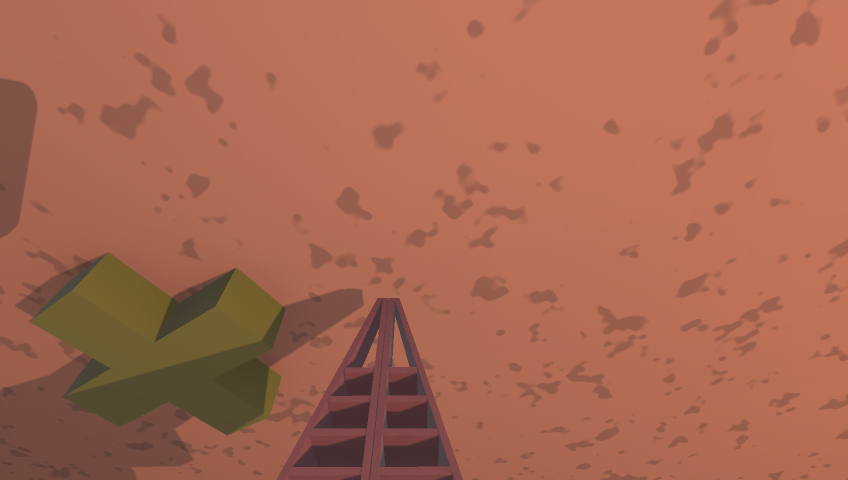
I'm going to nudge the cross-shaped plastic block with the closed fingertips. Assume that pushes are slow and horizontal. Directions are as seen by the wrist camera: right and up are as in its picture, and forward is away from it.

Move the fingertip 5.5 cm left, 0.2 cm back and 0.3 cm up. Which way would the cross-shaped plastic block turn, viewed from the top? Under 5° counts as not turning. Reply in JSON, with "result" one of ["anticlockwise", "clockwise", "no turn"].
{"result": "anticlockwise"}

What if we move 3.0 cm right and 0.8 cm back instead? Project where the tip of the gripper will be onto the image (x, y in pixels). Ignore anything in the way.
[495, 311]

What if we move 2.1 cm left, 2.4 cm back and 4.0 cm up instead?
[295, 156]
